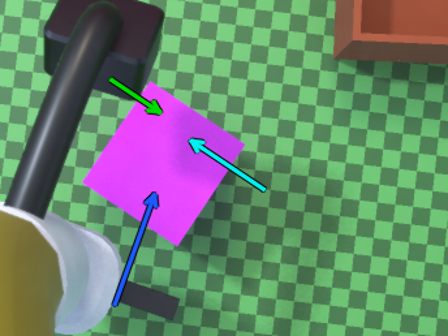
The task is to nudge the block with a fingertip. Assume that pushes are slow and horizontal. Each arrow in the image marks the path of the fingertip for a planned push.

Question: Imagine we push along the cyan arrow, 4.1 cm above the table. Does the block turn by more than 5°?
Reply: Yes

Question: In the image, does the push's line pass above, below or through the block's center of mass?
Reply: Above it

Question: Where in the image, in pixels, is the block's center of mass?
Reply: (164, 168)

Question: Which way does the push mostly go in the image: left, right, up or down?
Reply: left

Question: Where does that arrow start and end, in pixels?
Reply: From (263, 189) to (191, 141)
